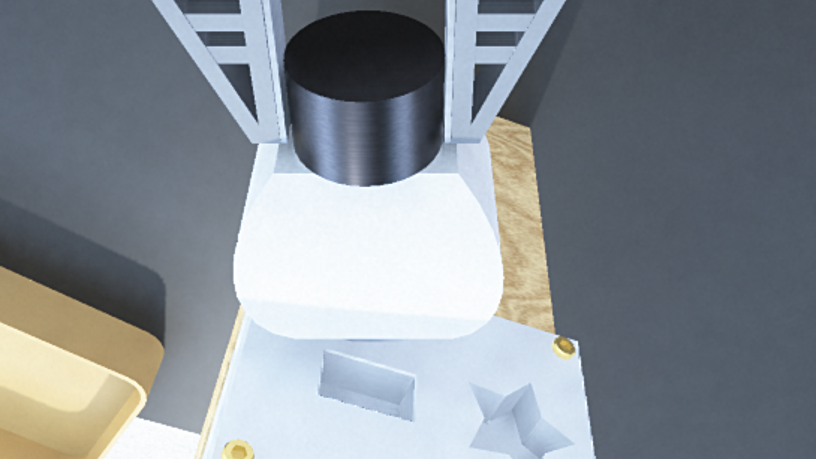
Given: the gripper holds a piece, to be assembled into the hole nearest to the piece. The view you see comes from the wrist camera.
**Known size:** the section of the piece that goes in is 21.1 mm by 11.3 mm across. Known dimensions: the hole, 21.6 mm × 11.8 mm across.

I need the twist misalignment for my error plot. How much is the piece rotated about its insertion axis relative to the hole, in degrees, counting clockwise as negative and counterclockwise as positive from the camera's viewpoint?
4°

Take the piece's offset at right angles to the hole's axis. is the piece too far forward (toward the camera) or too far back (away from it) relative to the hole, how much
too far back, 3 mm

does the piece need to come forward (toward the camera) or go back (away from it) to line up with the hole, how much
forward, 3 mm

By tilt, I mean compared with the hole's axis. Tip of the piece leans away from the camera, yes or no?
Yes

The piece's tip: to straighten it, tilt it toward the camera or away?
Toward, by 12°.

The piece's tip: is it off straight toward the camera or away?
Away, by 12°.

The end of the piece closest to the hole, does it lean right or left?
It leans right.

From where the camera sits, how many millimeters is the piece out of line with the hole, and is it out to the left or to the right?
4 mm, to the left

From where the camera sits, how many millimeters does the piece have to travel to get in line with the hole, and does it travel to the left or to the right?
4 mm, to the right
